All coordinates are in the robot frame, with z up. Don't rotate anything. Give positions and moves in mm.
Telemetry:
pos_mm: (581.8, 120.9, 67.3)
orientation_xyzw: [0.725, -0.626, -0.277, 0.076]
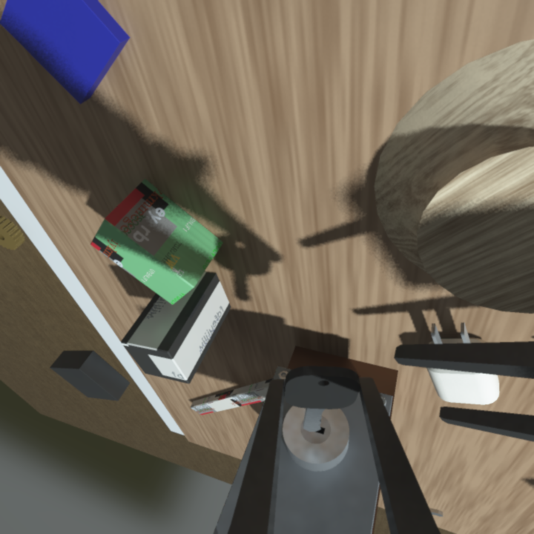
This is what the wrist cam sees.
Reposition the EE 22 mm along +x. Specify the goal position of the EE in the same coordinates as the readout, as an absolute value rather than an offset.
(603.8, 120.9, 67.3)
